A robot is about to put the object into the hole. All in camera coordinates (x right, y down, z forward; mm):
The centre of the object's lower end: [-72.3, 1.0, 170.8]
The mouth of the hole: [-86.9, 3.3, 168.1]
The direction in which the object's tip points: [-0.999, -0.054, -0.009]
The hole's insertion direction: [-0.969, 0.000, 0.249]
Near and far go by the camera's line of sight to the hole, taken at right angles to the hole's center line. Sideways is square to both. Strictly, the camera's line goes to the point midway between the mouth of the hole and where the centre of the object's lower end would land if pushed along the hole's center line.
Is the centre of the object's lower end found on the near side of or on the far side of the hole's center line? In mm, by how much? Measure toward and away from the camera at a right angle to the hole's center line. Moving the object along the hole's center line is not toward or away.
Far side, 6.2 mm
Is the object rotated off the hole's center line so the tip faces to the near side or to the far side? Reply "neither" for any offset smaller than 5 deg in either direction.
Near side
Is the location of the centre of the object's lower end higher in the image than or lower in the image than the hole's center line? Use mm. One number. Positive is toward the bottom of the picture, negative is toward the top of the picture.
-2.4
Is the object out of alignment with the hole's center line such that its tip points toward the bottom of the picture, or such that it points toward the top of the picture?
Up
